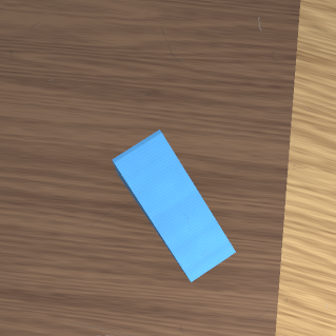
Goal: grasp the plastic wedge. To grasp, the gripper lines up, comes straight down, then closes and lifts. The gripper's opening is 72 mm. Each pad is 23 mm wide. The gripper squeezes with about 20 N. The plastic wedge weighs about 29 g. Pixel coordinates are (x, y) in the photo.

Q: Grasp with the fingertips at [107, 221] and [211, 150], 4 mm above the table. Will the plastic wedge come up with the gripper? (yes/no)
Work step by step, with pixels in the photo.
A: Way in: clear.
The fingers overlap it by 18 mm from their tips.
Width at the pads: 30 mm
Once gripped, the pads press on it head-on.
Weight: about 29 g
Center of mass: [165, 195], 8 mm horizontally from the middle of where it's gripped
The pads can hold that.
Answer: yes
